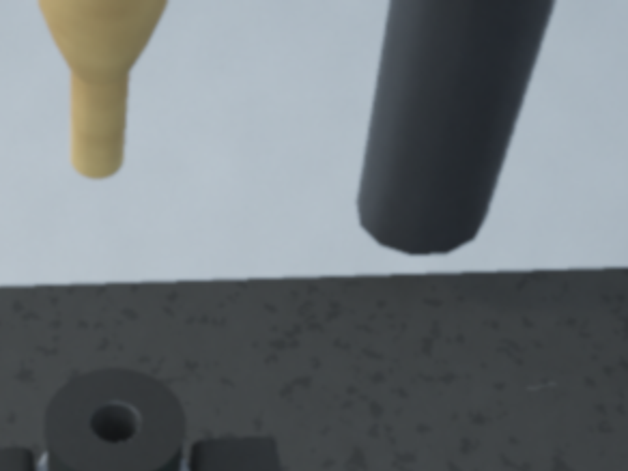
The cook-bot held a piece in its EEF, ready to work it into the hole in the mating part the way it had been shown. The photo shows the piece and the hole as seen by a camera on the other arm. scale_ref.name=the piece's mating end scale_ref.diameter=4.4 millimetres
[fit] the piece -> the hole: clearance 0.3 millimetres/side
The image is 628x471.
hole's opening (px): (114, 421)
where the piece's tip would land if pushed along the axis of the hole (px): (97, 387)
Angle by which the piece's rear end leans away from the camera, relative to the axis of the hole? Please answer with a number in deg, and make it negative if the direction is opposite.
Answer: -9
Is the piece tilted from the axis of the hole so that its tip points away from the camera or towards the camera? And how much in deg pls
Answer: 9° away
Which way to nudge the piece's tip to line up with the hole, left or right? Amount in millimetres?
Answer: 1.8 mm right
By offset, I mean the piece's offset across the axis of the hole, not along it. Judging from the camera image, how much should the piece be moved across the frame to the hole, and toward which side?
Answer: 1.8 mm toward the right
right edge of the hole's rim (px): (139, 422)
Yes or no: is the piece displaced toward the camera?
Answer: No
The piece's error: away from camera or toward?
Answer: Away from the camera.
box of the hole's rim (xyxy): [90, 402, 139, 441]
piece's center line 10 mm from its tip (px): (100, 56)
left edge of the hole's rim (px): (90, 421)
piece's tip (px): (96, 159)
